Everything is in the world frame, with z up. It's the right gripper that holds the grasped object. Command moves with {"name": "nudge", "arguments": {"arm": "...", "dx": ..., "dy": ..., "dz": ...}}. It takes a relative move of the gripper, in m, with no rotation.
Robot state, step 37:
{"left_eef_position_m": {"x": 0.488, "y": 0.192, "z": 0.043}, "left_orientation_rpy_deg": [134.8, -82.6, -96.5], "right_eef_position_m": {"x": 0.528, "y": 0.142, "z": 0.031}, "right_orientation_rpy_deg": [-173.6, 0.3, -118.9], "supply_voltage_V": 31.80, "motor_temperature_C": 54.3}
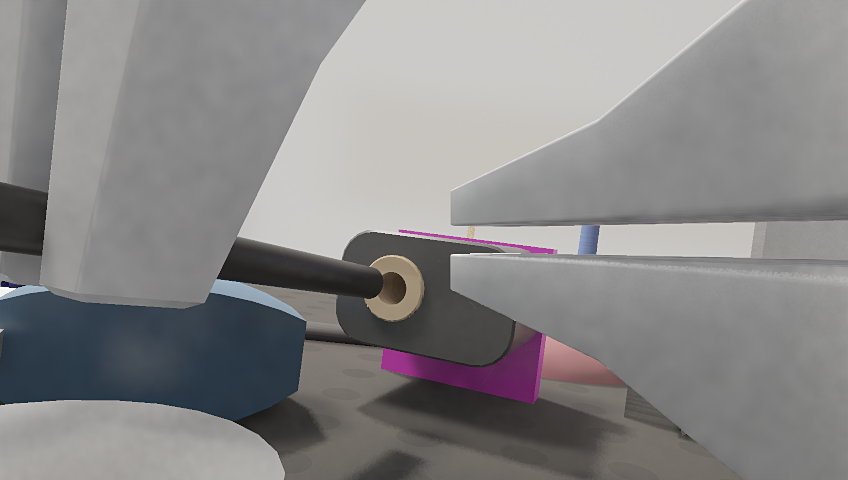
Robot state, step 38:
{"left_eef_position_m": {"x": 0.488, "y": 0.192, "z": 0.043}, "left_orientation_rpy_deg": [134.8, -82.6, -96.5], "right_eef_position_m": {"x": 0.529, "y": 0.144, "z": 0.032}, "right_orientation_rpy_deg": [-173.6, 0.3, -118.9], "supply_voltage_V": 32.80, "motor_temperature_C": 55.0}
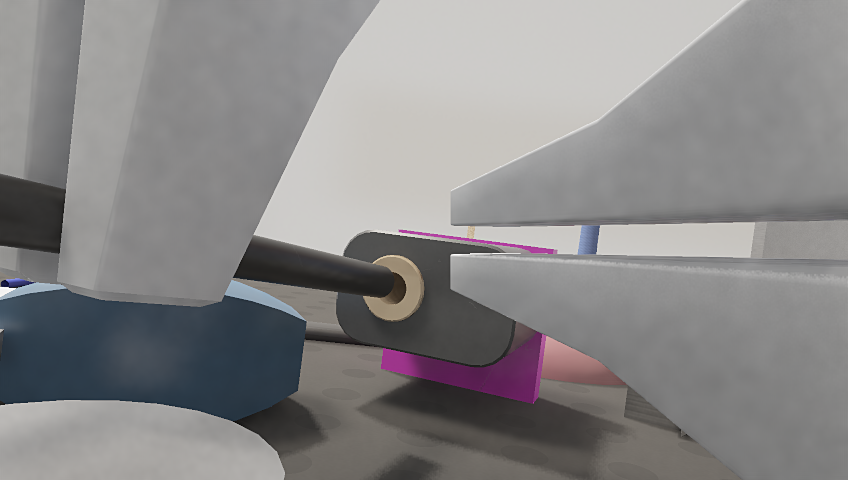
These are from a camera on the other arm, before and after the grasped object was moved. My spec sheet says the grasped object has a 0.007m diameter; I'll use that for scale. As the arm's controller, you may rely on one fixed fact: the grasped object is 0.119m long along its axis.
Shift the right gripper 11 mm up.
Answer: {"name": "nudge", "arguments": {"arm": "right", "dx": 0.000, "dy": 0.000, "dz": 0.011}}
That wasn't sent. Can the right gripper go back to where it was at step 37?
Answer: {"name": "nudge", "arguments": {"arm": "right", "dx": -0.001, "dy": -0.002, "dz": -0.001}}
